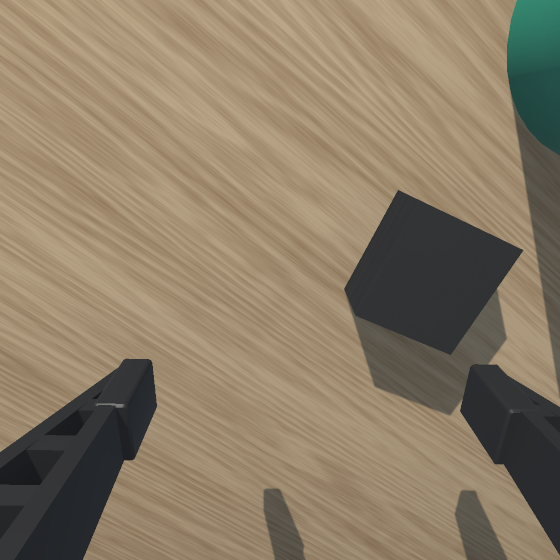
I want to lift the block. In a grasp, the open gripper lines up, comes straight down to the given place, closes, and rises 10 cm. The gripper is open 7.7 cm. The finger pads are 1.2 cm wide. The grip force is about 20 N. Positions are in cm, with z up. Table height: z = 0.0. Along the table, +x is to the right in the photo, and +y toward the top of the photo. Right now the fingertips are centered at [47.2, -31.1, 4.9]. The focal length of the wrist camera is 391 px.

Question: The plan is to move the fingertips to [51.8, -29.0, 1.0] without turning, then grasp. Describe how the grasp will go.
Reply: It's held firmly, and lifts cleanly.

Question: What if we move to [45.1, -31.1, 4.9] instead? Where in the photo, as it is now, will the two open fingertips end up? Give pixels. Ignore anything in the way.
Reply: [72, 384] and [383, 388]
